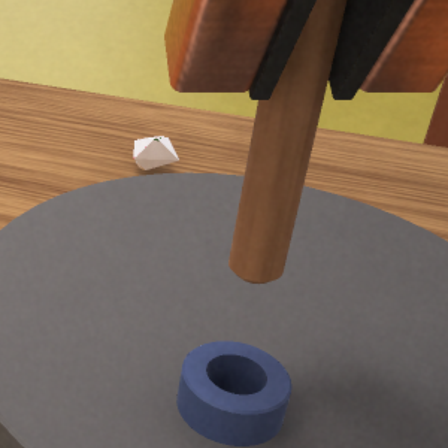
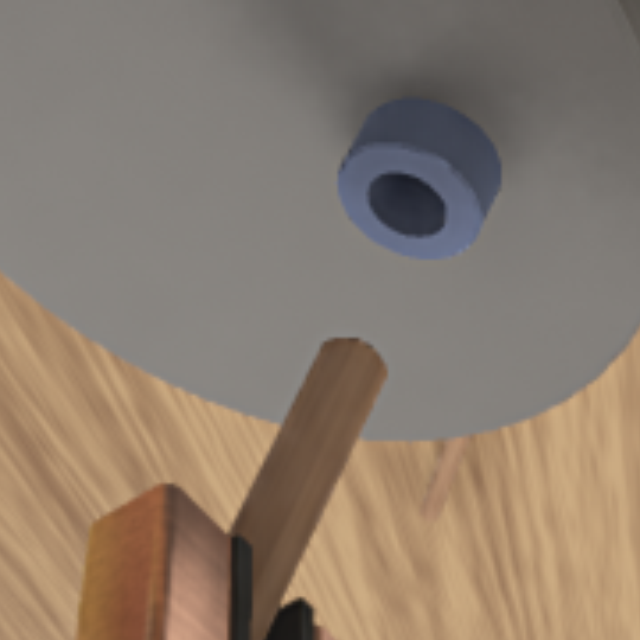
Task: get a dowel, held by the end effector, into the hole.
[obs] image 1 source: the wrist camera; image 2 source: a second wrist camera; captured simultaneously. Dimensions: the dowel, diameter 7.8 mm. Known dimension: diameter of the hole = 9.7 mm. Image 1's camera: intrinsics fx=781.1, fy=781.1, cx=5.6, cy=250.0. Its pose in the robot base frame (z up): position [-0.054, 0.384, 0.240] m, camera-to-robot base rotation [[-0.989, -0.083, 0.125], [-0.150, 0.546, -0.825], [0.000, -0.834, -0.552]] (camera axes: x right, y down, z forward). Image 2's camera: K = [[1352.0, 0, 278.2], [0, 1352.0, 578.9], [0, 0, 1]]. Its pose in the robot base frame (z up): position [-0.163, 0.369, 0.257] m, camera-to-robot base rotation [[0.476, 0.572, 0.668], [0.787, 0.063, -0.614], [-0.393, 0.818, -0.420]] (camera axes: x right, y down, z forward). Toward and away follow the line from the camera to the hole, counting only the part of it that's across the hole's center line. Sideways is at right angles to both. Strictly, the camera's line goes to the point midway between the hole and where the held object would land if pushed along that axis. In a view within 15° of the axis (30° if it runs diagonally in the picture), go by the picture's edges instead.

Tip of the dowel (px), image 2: (358,353)
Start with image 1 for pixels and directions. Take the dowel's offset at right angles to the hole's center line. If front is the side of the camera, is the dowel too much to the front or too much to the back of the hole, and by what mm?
Too much to the front, 3 mm.
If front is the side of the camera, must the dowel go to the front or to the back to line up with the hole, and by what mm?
To the back, 3 mm.
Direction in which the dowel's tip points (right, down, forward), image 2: [0.39, -0.82, 0.42]
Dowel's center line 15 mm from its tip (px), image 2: (304,463)
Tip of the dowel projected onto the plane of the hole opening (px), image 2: (428,210)
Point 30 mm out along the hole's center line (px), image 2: (305,406)
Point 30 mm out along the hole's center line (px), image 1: (270,217)
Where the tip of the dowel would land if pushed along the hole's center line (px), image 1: (230,383)
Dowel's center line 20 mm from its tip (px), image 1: (279,150)
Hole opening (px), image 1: (236,374)
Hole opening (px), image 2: (406,205)
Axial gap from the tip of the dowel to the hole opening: 22 mm
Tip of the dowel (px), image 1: (254,273)
